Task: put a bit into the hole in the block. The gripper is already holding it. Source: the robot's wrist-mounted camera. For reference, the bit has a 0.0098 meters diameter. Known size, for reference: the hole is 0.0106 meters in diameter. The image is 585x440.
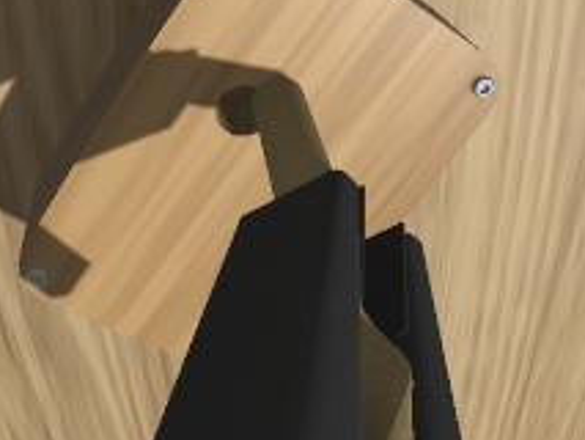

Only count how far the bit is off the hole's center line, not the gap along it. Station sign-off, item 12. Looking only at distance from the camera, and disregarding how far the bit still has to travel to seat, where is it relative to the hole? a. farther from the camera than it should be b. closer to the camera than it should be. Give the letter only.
b

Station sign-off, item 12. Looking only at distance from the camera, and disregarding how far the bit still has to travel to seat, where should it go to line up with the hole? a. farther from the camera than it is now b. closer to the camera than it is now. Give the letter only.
a

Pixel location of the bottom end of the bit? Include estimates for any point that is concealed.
(277, 98)

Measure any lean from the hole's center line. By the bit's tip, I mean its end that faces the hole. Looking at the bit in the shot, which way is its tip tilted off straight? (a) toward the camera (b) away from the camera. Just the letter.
a

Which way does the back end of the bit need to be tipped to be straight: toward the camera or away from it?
The back end needs to be tipped toward the camera.

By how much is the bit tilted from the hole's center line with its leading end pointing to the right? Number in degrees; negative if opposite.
2.1

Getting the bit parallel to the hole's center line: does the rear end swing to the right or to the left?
Right

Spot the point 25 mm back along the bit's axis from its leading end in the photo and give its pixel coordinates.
(299, 170)

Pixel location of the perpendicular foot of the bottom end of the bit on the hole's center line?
(244, 114)

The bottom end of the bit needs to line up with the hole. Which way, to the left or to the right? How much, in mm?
7 mm left

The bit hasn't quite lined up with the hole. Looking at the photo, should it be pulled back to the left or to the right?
It should be pulled back to the left.

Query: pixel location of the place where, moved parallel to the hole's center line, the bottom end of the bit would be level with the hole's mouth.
(276, 94)

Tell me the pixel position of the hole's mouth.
(243, 111)
